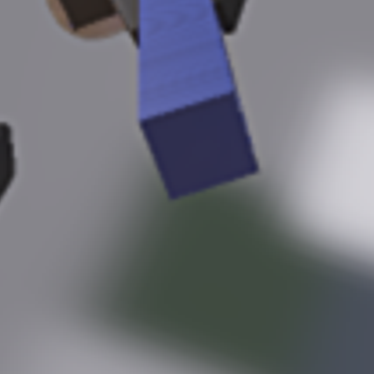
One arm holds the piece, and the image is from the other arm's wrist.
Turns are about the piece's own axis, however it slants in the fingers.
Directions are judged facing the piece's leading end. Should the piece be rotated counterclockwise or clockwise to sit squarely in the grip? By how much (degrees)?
Counterclockwise, 4.3°
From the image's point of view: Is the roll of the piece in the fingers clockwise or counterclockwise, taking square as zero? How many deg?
Clockwise, 4.3°
